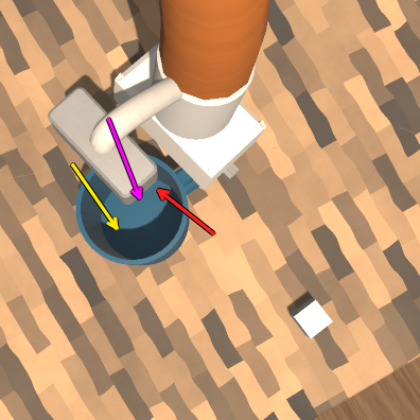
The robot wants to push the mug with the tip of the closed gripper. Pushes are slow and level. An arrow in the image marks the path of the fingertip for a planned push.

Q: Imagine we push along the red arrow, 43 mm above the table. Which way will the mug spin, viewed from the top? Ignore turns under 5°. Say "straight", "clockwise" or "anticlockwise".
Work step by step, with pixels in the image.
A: The push goes from (213, 233) to (158, 190).
In the image, it goes mostly left.
The center of mass is at (145, 211).
The push's line passes above the center of mass.
Pushing left, above the center of mass, turns it counterclockwise.
Answer: anticlockwise
